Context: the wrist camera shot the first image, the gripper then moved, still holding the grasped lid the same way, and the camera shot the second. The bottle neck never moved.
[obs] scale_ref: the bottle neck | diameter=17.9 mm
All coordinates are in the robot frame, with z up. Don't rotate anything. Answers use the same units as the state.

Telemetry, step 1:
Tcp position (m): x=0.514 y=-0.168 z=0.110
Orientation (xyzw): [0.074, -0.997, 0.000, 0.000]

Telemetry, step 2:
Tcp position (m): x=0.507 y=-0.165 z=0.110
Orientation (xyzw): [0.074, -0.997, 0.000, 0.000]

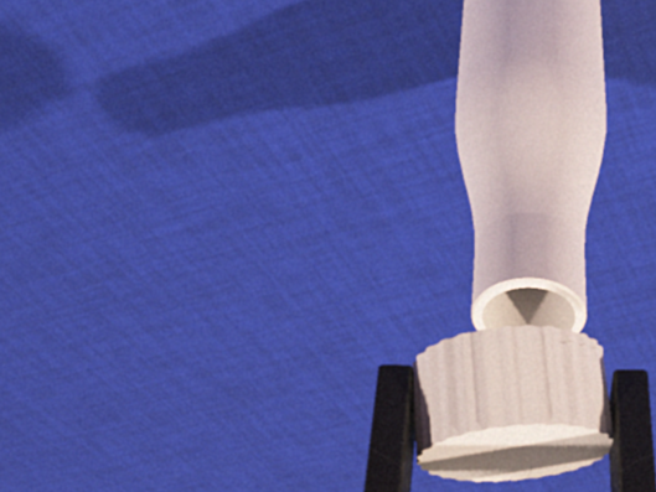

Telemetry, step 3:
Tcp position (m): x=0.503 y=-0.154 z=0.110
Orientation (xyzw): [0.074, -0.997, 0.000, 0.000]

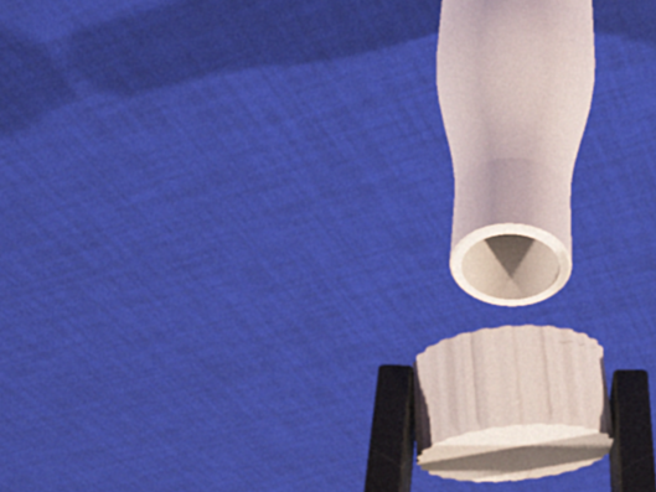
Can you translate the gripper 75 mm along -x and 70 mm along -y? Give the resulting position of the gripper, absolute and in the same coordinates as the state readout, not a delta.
x=0.428 y=-0.224 z=0.110
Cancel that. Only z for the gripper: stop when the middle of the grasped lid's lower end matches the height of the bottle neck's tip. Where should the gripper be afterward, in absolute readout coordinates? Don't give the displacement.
x=0.503 y=-0.154 z=0.088
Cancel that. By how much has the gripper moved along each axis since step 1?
x=-0.011 y=0.014 z=0.000
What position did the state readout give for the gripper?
x=0.503 y=-0.154 z=0.110
